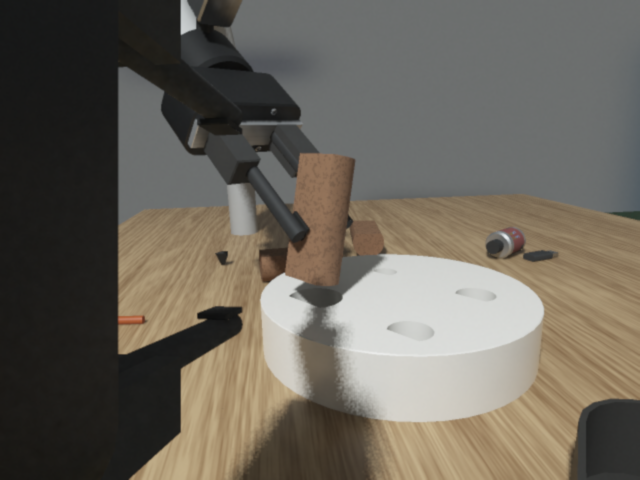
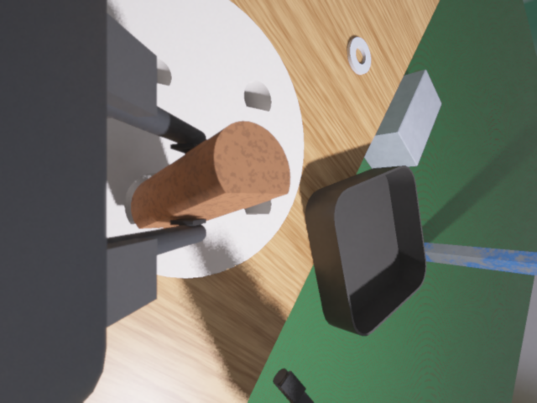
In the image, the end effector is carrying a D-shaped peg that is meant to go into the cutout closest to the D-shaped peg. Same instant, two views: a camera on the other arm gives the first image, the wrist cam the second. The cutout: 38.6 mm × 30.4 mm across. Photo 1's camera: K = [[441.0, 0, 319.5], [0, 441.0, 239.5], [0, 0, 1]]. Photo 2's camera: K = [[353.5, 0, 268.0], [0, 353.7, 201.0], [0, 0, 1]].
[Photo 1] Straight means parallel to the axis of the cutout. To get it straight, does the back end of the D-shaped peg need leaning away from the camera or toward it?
Toward the camera

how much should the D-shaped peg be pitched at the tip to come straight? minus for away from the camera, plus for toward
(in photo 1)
-8.3°

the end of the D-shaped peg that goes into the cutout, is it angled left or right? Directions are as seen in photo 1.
left

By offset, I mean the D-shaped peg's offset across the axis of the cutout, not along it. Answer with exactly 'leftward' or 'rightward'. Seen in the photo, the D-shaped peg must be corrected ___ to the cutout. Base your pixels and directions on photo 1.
rightward

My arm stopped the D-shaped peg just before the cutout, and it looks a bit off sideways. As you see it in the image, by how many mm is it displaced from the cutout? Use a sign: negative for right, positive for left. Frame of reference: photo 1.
+2.5 mm
